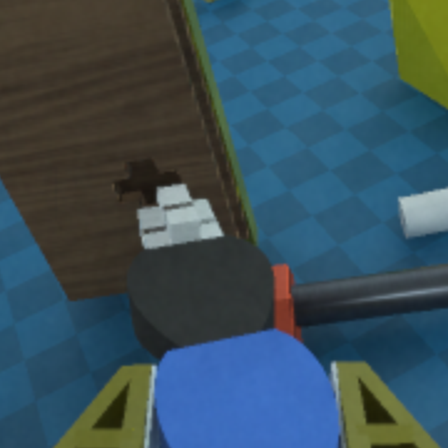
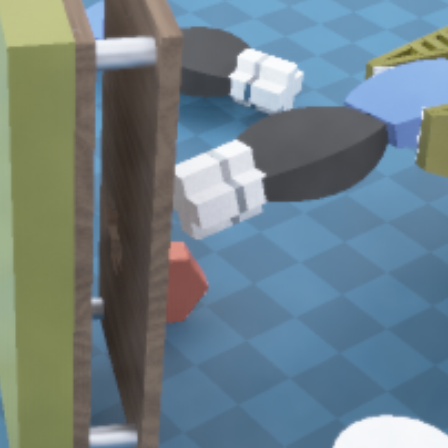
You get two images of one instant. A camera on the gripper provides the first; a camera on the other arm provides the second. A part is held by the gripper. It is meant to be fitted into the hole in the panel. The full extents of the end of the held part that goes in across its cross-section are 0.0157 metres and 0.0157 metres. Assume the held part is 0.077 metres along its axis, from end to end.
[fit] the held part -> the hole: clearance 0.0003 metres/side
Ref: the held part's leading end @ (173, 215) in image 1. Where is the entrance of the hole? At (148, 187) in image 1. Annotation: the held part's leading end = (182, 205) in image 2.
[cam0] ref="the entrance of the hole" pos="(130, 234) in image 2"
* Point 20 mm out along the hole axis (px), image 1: (139, 245)
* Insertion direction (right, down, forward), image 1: [-0.01, -0.64, 0.77]
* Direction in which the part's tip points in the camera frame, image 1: [-0.28, -0.45, 0.85]
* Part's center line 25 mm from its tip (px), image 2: (281, 162)
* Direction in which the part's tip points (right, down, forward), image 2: [-0.89, 0.37, -0.25]
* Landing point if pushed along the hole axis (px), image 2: (124, 210)
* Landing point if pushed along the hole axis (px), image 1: (177, 179)

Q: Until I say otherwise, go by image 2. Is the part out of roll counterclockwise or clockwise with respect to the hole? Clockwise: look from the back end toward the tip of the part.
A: Clockwise

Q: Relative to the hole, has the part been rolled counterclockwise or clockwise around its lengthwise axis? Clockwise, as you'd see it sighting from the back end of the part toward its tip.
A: Clockwise

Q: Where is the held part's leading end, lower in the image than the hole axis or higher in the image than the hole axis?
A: Higher

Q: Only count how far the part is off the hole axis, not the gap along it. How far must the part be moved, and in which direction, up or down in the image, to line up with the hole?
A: 5.1 mm down

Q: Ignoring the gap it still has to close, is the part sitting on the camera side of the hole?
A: No

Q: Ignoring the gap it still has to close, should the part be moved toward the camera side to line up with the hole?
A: Yes

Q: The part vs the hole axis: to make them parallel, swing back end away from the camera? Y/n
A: No

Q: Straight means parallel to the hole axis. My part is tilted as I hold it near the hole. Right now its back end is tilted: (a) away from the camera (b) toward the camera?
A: a

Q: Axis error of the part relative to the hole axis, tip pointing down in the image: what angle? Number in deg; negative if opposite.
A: 17

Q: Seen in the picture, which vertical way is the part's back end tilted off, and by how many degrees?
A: Up, 17°

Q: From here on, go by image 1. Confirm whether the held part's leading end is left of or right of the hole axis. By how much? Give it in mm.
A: 6.6 mm right

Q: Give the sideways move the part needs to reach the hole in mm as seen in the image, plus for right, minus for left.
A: -6.6 mm
